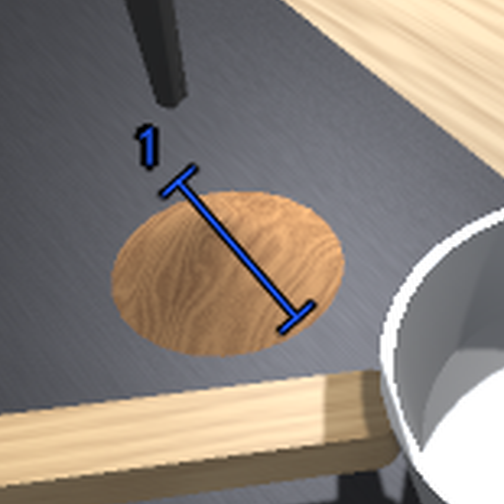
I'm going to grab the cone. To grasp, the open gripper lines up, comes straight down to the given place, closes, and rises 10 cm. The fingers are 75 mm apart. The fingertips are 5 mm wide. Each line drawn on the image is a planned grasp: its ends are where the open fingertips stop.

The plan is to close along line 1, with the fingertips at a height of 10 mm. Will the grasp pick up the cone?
No.
